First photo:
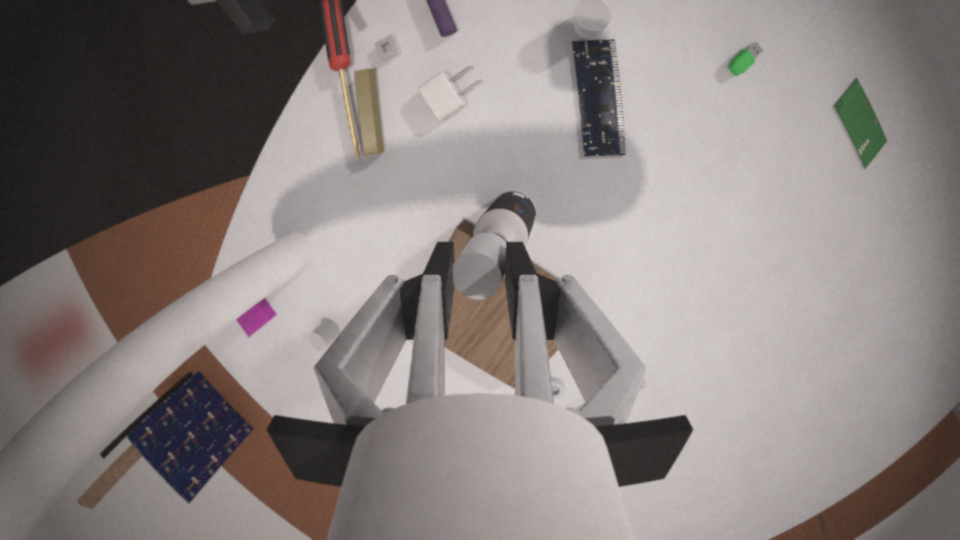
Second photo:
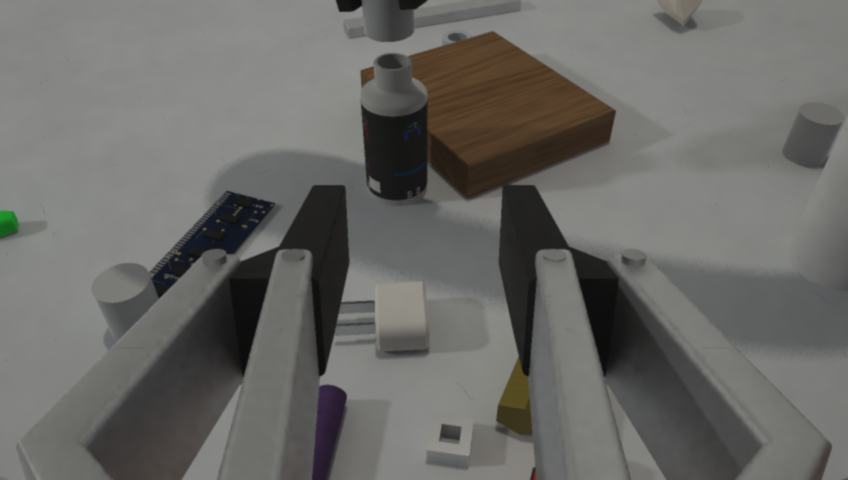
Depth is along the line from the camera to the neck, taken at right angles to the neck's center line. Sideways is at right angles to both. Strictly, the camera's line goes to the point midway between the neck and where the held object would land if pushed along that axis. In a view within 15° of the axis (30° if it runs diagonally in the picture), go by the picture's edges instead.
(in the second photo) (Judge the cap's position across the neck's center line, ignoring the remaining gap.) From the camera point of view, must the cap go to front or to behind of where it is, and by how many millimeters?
To behind, 1.6 mm
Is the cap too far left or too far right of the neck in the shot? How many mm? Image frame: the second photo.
Left, 1.0 mm
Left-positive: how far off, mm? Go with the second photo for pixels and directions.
1.0 mm
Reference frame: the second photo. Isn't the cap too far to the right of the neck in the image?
No
